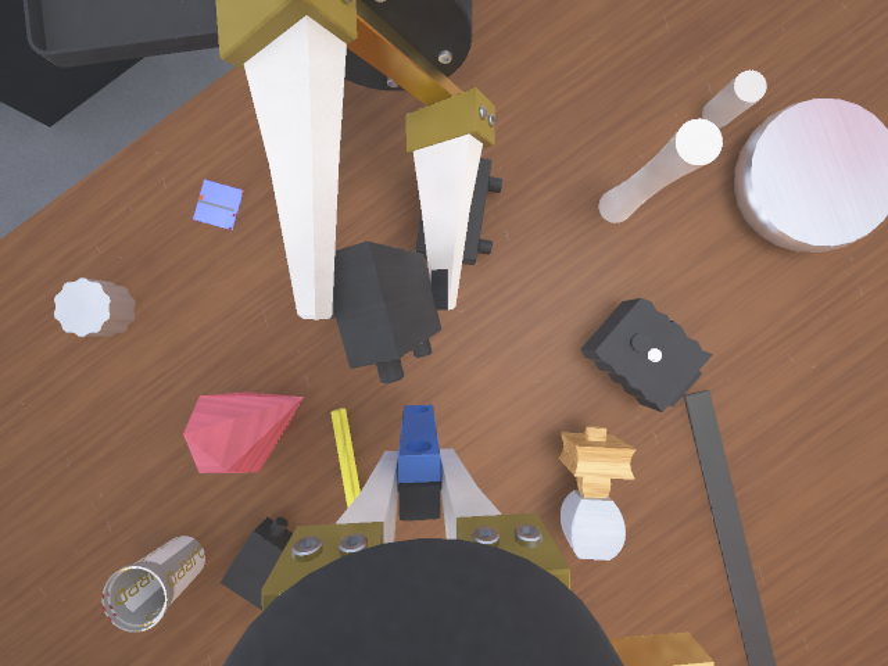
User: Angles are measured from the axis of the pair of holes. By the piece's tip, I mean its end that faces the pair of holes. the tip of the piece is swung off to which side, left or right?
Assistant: right
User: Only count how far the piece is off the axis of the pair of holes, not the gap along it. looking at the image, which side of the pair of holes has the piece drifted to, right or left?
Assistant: left
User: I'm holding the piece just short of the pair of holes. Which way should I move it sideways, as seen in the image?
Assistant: Right.
